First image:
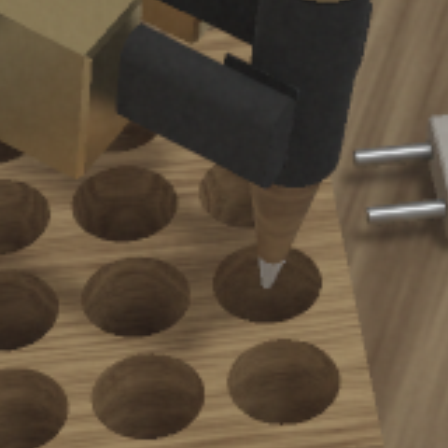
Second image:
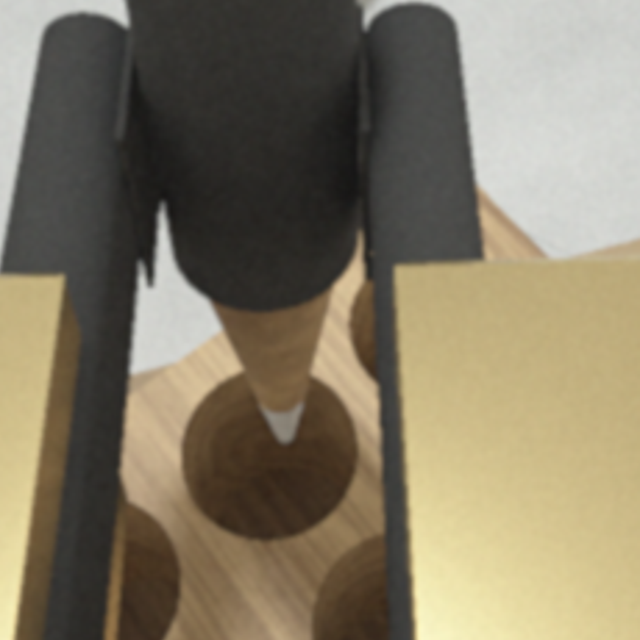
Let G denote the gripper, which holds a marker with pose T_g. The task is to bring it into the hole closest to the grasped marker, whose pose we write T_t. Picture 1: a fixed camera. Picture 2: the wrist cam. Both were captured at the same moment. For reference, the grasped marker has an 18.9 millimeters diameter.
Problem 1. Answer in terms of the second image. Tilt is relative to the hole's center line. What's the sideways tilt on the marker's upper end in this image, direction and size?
Right, 2.5°
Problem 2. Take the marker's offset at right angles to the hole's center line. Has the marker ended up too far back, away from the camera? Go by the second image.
Yes
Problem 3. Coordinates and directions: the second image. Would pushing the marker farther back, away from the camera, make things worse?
Yes
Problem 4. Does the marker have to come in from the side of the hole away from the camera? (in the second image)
Yes
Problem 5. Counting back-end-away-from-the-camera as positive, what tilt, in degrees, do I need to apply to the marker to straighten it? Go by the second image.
-8.4 degrees
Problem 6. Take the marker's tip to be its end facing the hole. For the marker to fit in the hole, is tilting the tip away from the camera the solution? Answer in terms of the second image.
Yes
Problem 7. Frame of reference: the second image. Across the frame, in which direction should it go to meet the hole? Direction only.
left
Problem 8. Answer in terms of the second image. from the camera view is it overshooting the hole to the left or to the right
to the right
